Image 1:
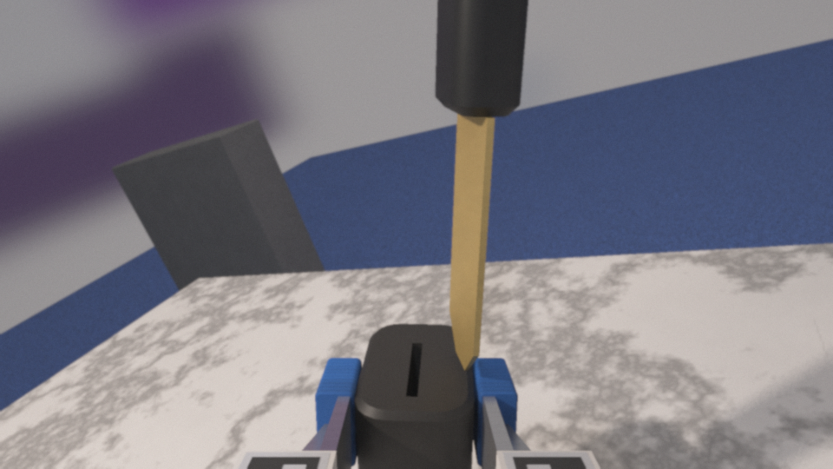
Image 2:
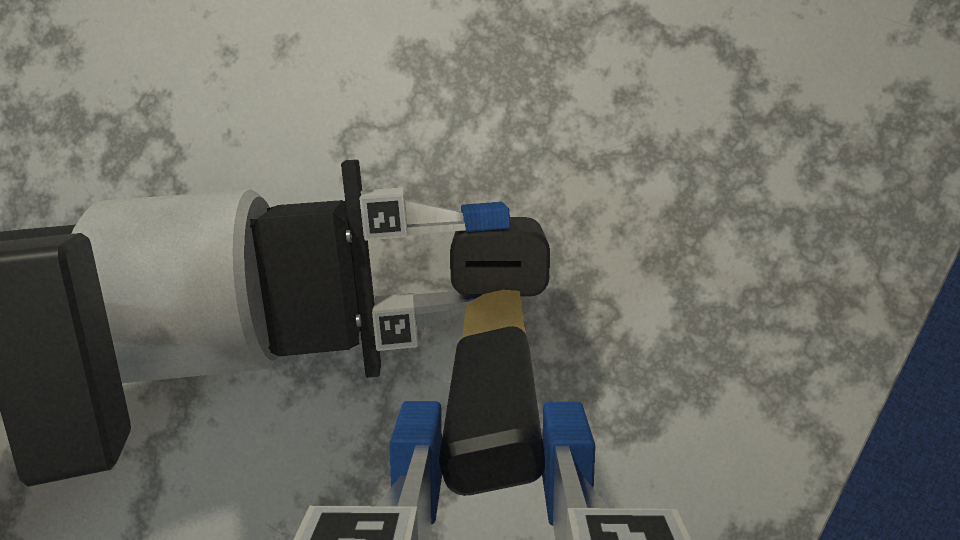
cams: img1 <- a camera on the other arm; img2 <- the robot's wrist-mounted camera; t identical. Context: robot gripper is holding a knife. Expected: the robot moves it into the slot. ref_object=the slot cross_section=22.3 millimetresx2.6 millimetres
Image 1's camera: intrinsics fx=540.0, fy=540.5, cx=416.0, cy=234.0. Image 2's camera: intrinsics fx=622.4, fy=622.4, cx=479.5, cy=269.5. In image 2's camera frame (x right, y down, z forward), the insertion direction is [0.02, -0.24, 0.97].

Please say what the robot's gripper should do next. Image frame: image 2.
Turn the knife 14° clockwise, as seen from its rear end. Shift the knife 11 mm up in the image. Then slide it straight in.
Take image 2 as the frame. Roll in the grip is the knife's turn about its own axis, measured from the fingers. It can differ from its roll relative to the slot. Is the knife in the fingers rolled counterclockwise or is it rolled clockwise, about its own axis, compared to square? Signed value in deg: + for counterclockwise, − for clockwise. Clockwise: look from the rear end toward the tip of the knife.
14
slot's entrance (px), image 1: [414, 367]
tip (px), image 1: [461, 360]
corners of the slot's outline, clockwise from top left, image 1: [412, 343], [422, 343], [417, 396], [405, 396]
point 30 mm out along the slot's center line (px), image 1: [413, 251]
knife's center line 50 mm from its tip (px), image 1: [472, 151]
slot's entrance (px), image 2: [493, 264]
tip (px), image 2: [493, 292]
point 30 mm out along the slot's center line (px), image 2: [493, 283]
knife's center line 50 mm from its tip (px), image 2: [493, 338]
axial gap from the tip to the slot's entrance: 2 mm
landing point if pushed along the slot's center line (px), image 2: [493, 291]
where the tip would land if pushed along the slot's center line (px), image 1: [461, 368]
